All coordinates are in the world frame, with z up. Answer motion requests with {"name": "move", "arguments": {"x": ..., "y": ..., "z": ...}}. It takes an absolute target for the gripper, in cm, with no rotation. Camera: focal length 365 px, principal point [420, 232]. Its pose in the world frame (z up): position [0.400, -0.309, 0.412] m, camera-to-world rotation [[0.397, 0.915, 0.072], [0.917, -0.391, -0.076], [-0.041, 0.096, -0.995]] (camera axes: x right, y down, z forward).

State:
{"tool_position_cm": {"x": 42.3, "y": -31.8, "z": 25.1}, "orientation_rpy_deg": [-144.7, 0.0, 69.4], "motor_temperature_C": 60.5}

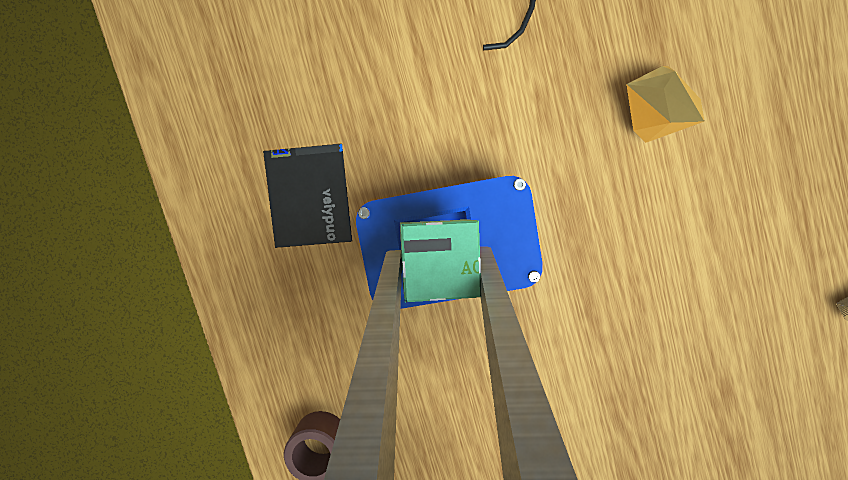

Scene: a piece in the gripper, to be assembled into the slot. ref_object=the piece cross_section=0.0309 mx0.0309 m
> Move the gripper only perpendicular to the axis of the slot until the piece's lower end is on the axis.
{"name": "move", "arguments": {"x": 42.5, "y": -31.7, "z": 25.1}}
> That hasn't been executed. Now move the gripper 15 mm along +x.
{"name": "move", "arguments": {"x": 43.8, "y": -31.8, "z": 25.1}}
